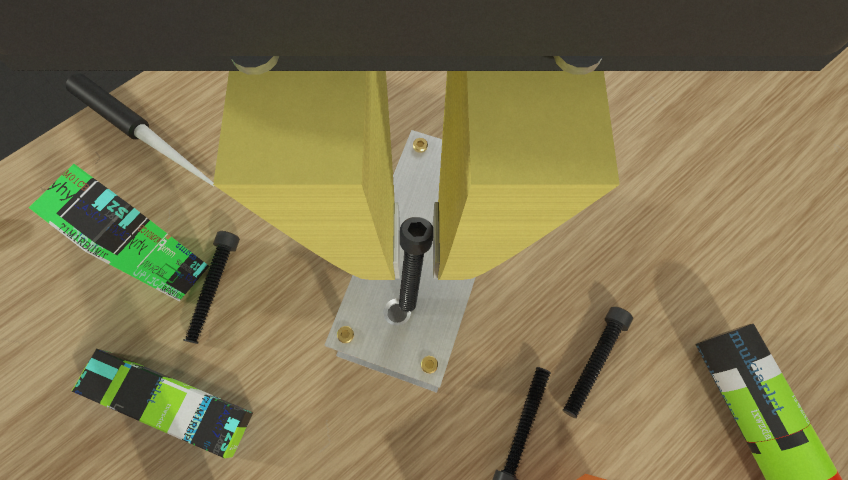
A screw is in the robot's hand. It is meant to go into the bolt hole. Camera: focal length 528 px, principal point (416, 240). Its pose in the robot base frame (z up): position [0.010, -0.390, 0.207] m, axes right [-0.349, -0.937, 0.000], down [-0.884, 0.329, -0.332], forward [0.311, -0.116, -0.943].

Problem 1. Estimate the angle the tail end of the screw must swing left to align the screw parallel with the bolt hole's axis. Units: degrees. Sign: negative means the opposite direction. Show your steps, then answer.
Tip at (407, 305)
30 mm back along its center line: (413, 258)
If it were straight, that would be at (405, 282)
The difference has a component of 7.5 px right
At about 3.47 px/mm, that's 7.5 / 3.47 = 2.2 mm
Its tail end leans asin(2.2 / 30) = 4° that way, so its tip points left
Answer: 4
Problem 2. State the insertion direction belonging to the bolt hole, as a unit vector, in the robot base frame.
[0.00, 0.00, -1.00]
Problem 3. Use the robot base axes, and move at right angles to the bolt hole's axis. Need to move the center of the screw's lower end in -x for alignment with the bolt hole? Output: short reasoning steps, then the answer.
Move right ≈ -3.5 mm, along [-0.35, -0.94, 0.00]
Move down in the image ≈ 2.2 mm, along [-0.94, 0.35, 0.00]
x: -3.5 × -0.35 + 2.2 × -0.94 = -0.8 mm
Answer: yes
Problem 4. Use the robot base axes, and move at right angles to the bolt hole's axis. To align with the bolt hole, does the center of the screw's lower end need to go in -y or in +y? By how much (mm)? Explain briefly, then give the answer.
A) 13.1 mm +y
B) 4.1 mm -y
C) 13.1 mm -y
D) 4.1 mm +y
Move right ≈ -3.5 mm, along [-0.35, -0.94, 0.00]
Move down in the image ≈ 2.2 mm, along [-0.94, 0.35, 0.00]
y: -3.5 × -0.94 + 2.2 × 0.35 = 4.1 mm
Answer: D
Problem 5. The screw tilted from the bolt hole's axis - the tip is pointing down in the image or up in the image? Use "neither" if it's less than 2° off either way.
down
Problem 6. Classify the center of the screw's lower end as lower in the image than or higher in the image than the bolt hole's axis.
higher
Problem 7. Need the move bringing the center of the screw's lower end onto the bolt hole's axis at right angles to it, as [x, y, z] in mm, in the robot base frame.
[-0.8, 4.0, 0.0]
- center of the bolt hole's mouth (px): (397, 311)
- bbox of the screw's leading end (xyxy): [399, 297, 415, 312]
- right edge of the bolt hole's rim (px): (407, 311)
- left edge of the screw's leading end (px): (399, 304)
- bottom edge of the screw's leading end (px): (407, 312)
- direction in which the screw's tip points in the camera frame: [-0.07, 0.56, 0.83]
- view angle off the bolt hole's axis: 12°
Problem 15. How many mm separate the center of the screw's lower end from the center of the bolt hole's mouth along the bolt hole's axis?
Hard to tell when looking along the axis: probably 0 to 15 mm. A look from the side would help.
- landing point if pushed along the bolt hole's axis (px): (407, 305)
